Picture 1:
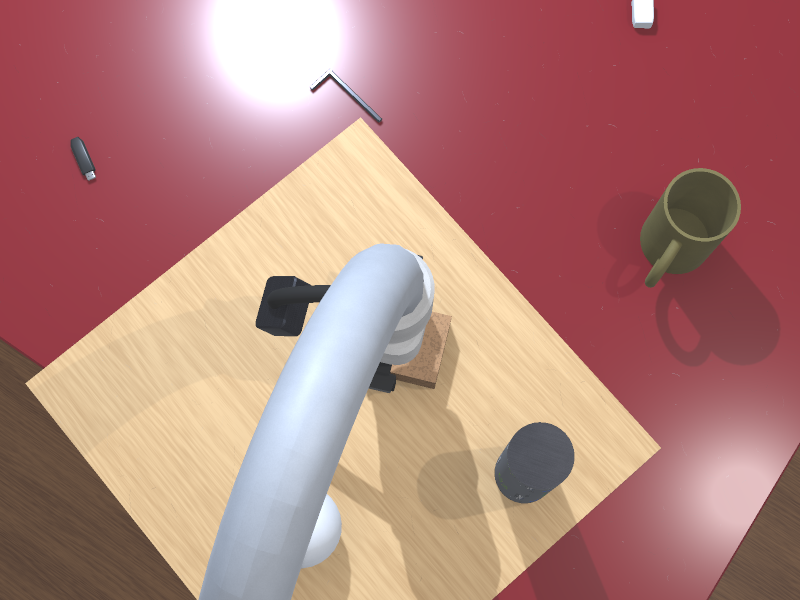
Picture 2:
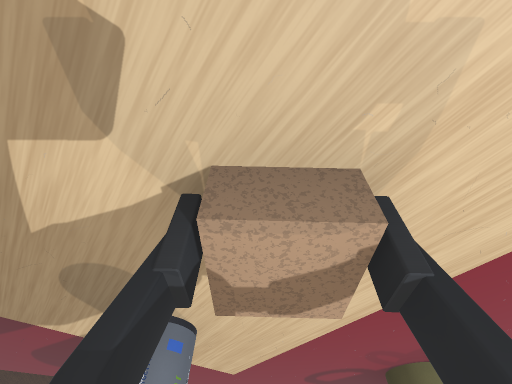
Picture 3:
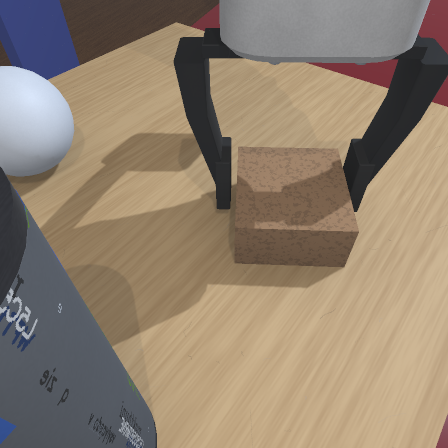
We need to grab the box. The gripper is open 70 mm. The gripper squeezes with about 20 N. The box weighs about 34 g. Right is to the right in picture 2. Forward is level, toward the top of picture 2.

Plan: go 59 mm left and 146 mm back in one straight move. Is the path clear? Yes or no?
No
